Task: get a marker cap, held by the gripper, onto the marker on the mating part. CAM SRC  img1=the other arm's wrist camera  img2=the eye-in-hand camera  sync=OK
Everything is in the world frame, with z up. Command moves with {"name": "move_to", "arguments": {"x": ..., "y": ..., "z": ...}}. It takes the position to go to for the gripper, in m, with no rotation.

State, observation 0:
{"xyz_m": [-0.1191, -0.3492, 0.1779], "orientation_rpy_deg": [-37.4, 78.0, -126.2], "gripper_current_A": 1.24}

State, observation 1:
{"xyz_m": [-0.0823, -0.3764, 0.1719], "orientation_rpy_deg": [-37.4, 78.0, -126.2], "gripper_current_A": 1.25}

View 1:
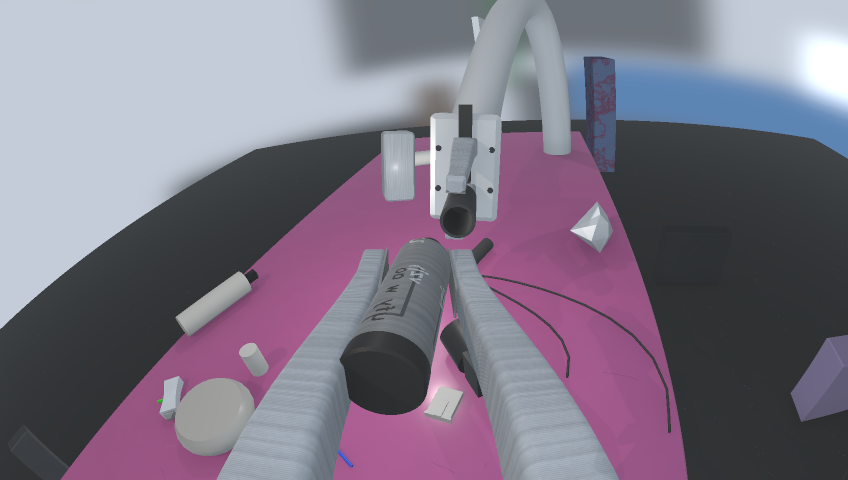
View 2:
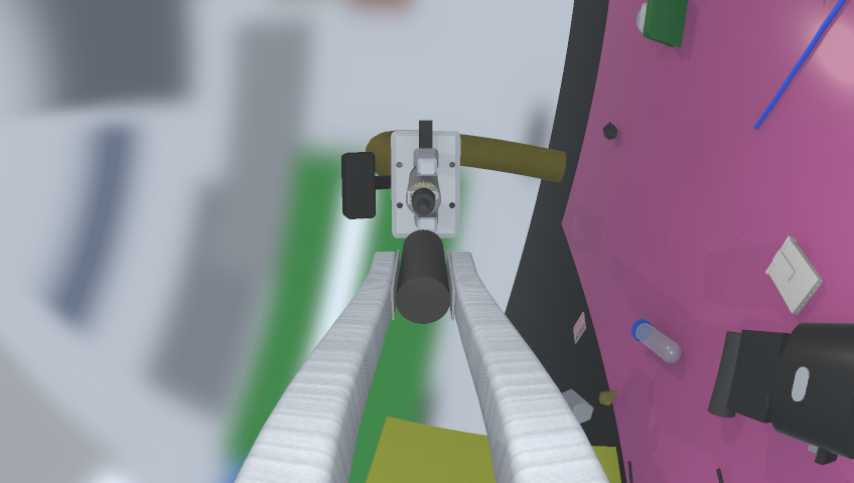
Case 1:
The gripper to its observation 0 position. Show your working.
Now at [-0.0823, -0.3764, 0.1719]
Move by [-0.0368, 0.0272, 0.0060]
x: -0.0823 - 0.0368 = -0.1191
y: -0.3764 + 0.0272 = -0.3492
z: 0.1719 + 0.0060 = 0.1779
Answer: {"name": "move_to", "arguments": {"x": -0.1191, "y": -0.3492, "z": 0.1779}}
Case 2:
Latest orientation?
[-37.4, 78.0, -126.2]
